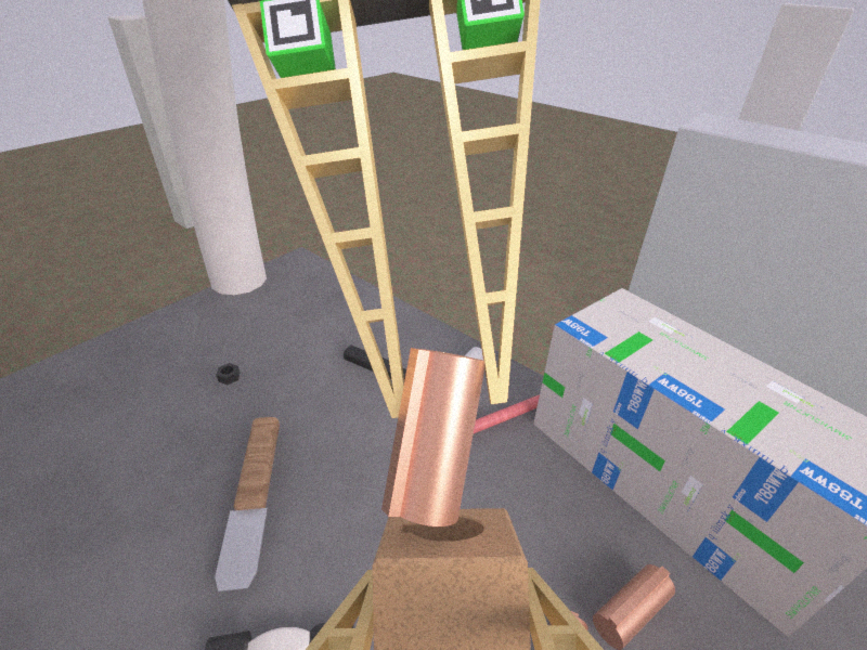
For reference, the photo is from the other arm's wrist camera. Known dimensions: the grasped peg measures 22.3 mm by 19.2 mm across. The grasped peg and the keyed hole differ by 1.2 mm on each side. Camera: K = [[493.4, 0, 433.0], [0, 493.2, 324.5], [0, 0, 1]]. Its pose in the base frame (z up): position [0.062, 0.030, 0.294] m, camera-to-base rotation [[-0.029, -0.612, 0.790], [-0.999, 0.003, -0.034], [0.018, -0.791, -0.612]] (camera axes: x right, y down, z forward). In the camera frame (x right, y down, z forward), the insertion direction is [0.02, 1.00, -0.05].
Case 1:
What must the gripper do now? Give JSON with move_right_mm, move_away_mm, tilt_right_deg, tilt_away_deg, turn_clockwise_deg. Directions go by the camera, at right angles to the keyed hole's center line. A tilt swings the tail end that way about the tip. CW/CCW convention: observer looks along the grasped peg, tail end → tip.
{"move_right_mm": 6.6, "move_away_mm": 7.3, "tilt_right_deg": -12, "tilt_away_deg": 2, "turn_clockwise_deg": 30}
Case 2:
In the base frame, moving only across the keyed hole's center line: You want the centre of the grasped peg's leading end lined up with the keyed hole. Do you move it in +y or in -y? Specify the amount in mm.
6.8 mm -y
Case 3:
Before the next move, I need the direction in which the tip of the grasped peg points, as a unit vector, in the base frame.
[-0.62, 0.18, -0.77]
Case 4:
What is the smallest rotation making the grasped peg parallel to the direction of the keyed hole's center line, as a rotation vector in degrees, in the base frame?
[-9, 2, 8]
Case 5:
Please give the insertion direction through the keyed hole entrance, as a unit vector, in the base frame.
[-0.65, -0.02, -0.76]
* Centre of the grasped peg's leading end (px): [425, 512]
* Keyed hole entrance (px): [447, 526]
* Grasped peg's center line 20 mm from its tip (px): [437, 443]
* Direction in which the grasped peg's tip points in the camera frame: [-0.18, 0.98, -0.02]
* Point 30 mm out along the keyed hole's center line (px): [445, 426]
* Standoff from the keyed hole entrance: 6.8 mm
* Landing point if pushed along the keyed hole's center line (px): [425, 536]
